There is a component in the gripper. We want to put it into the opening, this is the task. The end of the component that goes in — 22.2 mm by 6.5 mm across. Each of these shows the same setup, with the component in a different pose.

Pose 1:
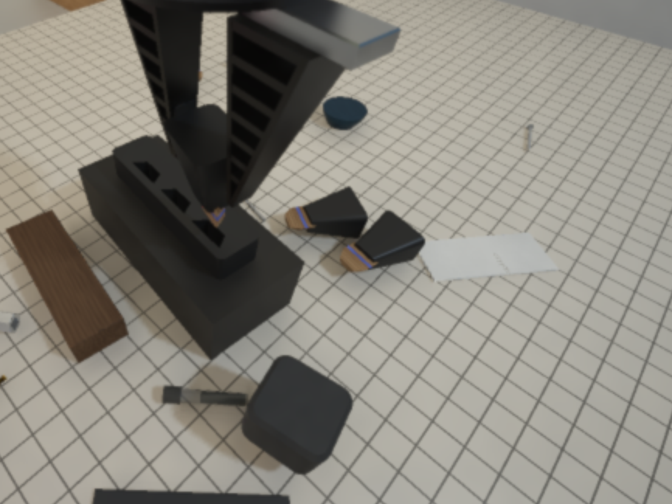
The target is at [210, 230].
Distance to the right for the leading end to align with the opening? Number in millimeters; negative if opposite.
-1.2
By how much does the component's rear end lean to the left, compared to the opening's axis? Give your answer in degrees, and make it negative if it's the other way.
+5
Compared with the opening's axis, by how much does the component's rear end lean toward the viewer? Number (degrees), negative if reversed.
+2
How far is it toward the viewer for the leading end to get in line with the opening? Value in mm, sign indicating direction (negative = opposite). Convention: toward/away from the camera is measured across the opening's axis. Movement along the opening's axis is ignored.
-1.5

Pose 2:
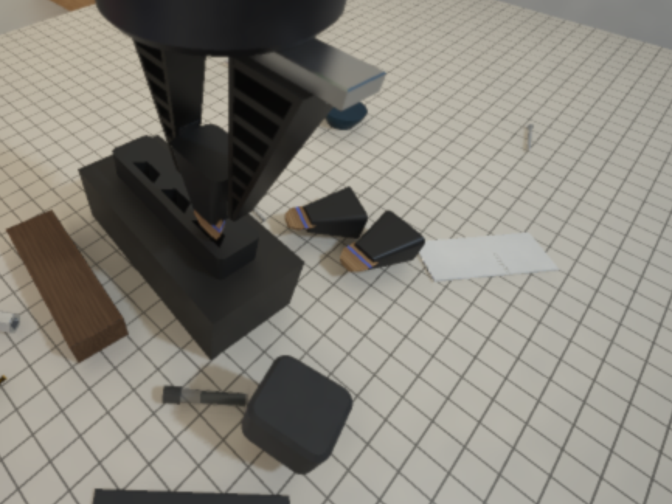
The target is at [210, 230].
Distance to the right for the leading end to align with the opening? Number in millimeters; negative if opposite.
0.0
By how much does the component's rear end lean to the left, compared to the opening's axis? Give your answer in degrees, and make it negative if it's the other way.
0
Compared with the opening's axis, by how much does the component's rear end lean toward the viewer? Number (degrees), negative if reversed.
0
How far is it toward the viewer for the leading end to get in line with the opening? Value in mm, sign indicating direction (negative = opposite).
0.0

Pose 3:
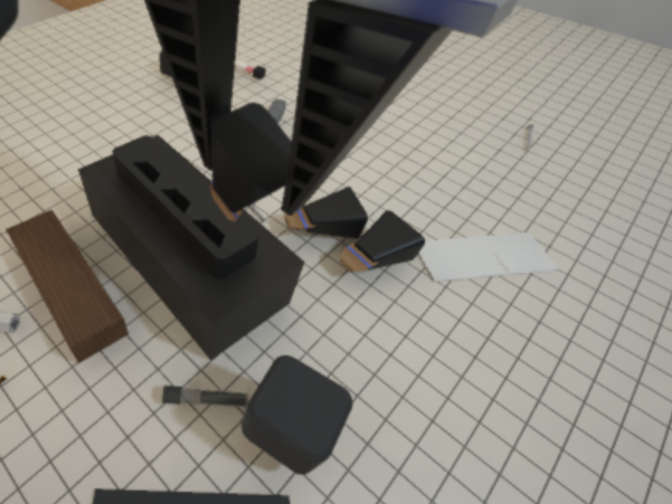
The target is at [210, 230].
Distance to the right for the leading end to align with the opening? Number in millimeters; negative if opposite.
-6.2
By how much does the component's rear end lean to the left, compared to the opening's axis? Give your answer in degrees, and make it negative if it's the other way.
-13
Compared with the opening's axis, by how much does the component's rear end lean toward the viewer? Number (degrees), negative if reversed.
+18
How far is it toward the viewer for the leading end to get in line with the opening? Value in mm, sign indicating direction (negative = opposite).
-0.7

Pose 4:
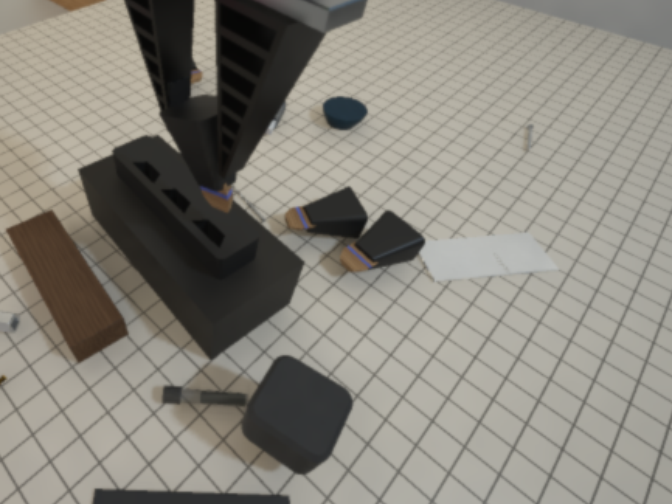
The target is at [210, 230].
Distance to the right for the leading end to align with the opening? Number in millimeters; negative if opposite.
-5.7
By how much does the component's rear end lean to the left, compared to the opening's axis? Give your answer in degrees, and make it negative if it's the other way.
+14
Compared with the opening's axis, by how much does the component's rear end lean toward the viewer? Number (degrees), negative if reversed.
-15
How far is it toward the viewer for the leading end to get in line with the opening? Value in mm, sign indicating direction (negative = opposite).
+4.1

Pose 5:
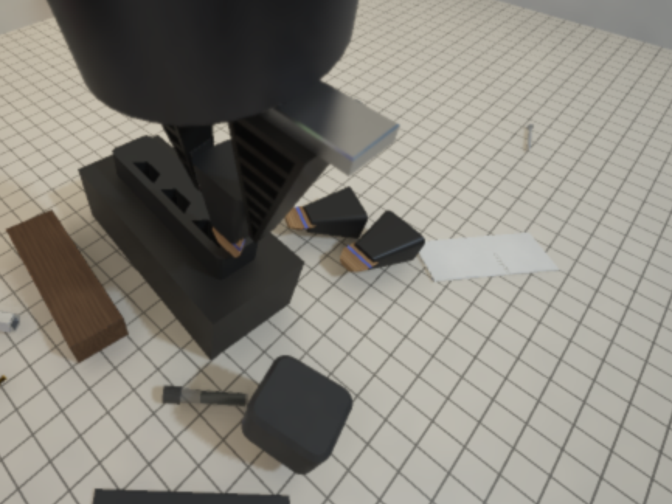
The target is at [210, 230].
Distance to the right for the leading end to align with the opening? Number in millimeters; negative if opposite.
-10.9
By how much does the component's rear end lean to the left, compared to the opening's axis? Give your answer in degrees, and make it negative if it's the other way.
0
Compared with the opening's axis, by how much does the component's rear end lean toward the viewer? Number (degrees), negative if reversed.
-1
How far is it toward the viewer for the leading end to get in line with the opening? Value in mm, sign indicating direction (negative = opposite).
-12.0
